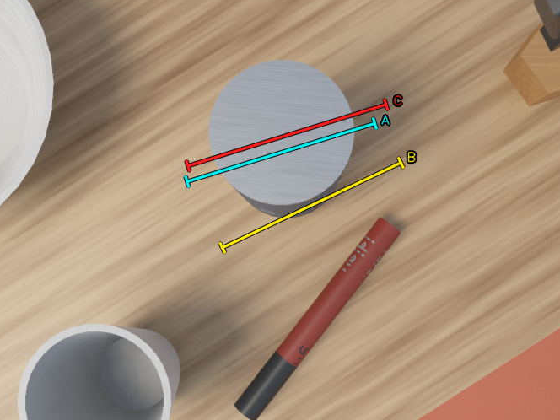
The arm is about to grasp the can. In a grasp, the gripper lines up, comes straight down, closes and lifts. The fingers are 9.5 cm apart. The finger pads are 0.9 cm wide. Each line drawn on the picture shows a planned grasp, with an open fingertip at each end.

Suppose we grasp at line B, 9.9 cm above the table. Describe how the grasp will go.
It slips out as the fingers close.
